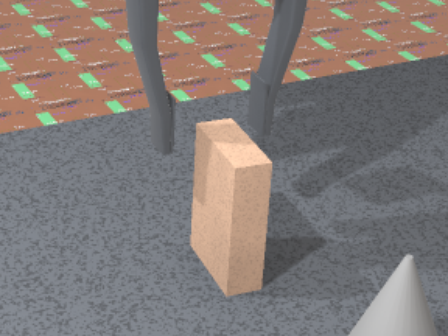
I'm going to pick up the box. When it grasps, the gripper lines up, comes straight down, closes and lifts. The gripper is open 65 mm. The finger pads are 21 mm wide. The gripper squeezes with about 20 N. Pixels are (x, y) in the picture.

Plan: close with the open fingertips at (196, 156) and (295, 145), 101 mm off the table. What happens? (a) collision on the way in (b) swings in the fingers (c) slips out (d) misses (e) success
d
